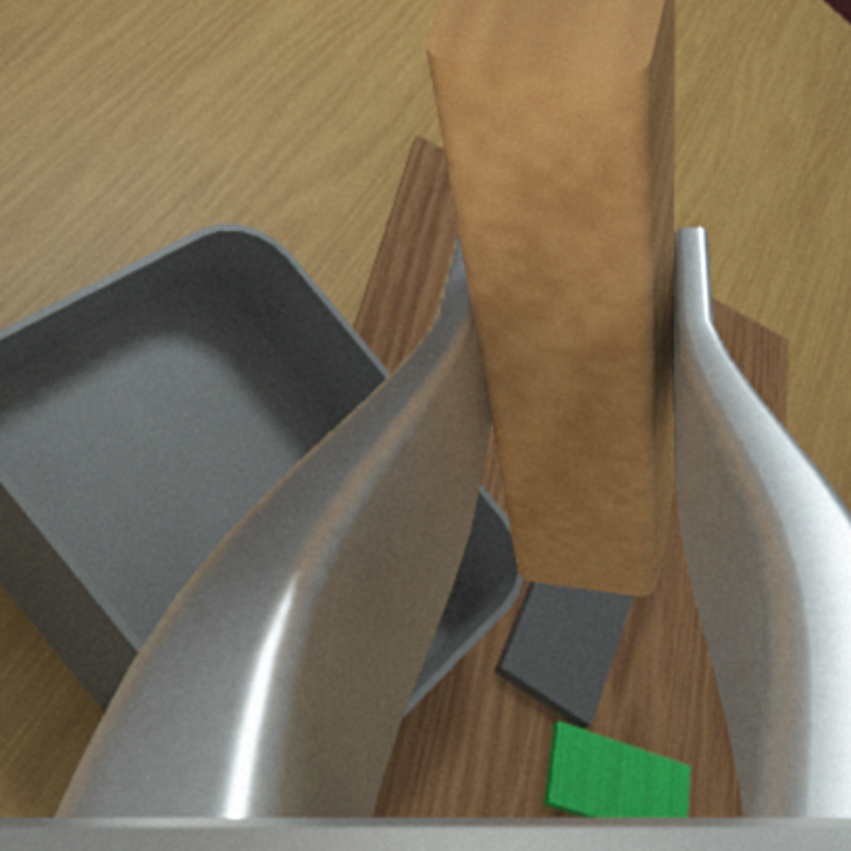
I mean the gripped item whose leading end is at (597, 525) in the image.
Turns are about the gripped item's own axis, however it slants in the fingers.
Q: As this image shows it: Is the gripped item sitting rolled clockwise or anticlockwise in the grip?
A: Clockwise

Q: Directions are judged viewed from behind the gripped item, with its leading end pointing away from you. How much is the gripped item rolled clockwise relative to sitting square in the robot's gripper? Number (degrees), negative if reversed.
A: +9
